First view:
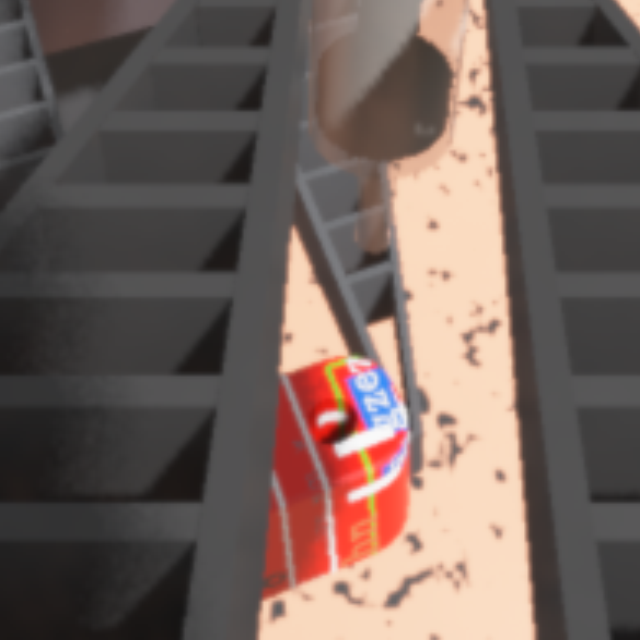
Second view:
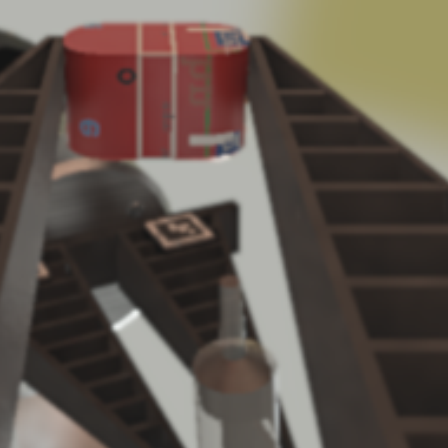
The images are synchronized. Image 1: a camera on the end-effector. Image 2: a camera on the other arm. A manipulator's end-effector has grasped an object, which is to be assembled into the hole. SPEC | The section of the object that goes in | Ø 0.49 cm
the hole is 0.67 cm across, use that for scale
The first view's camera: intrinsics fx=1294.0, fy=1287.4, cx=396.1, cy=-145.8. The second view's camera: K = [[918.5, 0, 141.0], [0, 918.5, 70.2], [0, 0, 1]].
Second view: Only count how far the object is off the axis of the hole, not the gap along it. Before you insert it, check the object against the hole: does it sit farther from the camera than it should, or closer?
Closer
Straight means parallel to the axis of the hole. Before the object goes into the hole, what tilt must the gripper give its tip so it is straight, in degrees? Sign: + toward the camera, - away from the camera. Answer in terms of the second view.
-1.9°
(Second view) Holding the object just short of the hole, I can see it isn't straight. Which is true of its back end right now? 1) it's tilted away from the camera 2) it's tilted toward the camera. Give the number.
1
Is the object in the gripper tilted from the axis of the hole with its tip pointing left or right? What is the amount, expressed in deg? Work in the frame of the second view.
left, 4.2°
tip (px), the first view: (372, 239)
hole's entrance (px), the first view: (332, 420)
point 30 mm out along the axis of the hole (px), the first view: (320, 268)
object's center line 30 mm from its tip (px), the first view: (386, 53)
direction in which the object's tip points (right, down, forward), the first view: [-0.06, 0.84, 0.55]
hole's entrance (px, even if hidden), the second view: (192, 139)
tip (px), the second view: (230, 281)
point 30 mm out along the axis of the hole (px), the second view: (189, 281)
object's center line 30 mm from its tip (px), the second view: (236, 407)
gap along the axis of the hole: 28.3 mm
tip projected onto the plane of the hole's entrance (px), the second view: (235, 145)
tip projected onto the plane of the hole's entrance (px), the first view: (379, 381)
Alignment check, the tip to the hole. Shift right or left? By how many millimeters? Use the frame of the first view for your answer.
left, 6.4 mm
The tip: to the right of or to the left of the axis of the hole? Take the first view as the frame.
right
